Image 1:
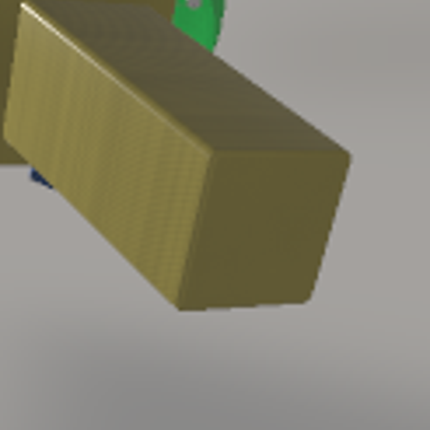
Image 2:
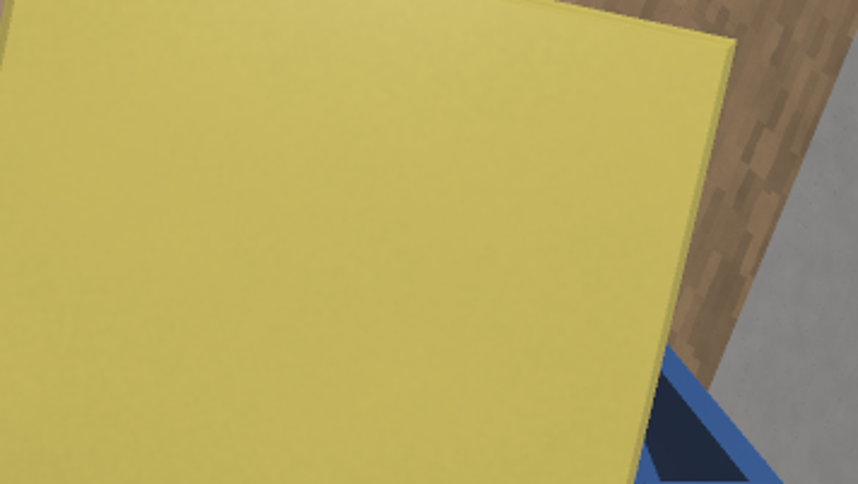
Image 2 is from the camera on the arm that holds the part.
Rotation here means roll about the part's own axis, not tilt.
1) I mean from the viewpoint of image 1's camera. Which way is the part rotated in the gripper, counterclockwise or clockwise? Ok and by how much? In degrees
counterclockwise, 12°
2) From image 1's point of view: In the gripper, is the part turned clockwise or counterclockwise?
counterclockwise
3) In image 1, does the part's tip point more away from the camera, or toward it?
toward
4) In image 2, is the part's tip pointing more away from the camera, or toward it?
away
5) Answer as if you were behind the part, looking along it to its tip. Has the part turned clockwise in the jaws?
yes
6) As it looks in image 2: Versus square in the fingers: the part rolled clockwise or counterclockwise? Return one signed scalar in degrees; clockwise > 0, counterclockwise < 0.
12
